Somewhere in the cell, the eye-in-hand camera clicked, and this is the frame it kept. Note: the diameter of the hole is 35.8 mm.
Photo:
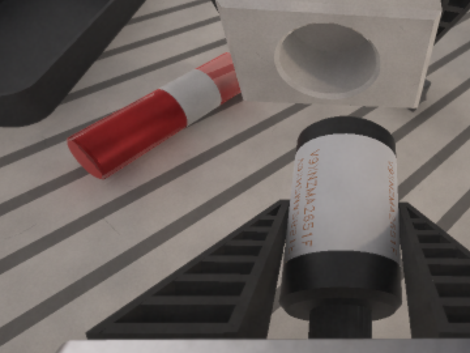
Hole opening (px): (328, 64)
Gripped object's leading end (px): (346, 142)
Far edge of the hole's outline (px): (327, 96)
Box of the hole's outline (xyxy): [278, 26, 376, 96]
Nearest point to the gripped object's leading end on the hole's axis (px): (323, 128)
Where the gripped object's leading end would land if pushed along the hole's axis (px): (348, 80)
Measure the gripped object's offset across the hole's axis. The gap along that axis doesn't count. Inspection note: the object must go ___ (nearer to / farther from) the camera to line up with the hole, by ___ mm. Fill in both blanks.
Nearer to, 7.5 mm
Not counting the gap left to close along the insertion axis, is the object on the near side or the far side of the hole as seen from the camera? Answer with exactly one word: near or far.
far
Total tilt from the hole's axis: 0.0°
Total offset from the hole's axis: 0.0110 m
